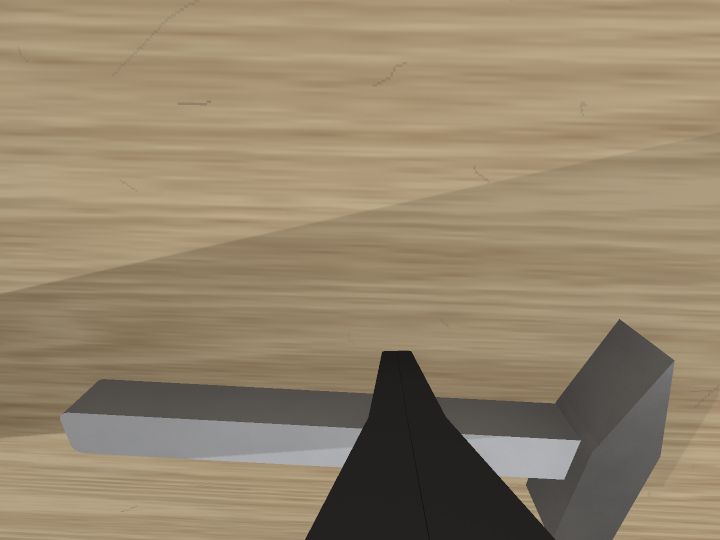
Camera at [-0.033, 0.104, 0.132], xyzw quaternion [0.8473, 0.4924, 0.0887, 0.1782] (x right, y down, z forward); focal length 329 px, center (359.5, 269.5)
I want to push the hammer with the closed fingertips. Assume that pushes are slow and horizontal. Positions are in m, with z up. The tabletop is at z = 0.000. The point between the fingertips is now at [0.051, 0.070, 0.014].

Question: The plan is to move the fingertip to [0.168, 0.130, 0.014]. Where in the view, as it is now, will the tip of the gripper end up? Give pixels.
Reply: [603, 471]

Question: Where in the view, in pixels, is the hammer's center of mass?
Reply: [557, 450]

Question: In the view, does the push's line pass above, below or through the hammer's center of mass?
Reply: Through it

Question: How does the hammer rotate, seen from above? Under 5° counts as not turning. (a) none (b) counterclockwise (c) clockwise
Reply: a
